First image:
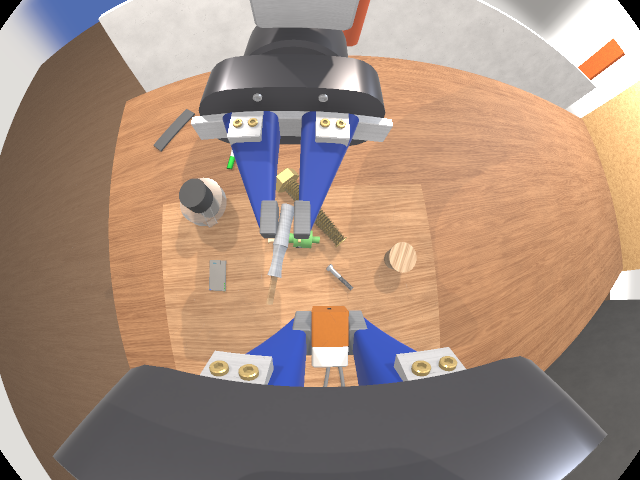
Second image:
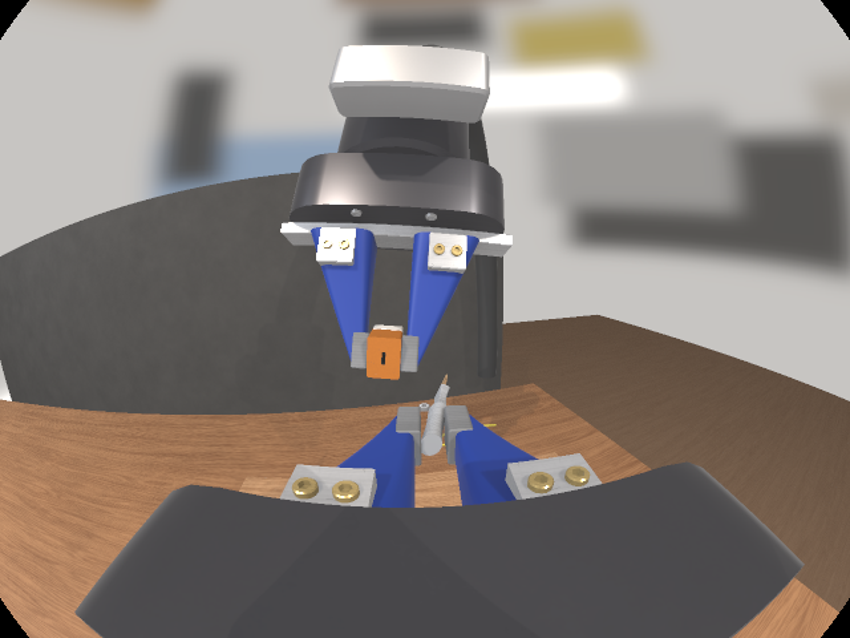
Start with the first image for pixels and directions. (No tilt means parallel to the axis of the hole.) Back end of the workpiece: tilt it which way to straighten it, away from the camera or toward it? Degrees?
Toward the camera, 3°
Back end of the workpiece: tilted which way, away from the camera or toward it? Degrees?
Away from the camera, 3°
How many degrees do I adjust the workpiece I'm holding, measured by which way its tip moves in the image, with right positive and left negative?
10°
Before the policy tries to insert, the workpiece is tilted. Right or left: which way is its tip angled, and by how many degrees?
Left, 10 degrees
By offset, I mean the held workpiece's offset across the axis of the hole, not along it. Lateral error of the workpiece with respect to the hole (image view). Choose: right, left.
Left
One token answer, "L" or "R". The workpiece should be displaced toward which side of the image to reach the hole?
R
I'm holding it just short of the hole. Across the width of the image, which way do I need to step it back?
To the right.
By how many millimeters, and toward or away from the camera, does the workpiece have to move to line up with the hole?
10.3 mm toward the camera.
